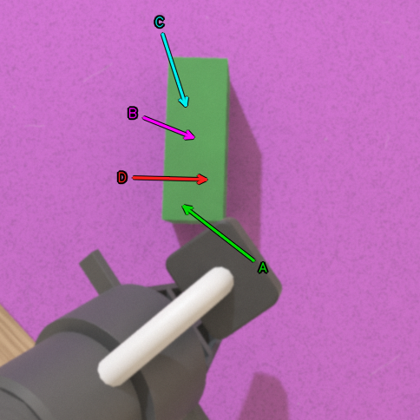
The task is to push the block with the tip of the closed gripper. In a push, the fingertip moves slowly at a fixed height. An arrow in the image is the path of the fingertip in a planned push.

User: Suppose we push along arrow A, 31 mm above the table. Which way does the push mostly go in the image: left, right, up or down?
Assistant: left

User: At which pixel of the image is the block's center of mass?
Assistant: [198, 144]

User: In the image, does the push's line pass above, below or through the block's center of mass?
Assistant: Below it

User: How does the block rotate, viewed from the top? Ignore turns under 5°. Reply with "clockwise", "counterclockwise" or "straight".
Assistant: clockwise
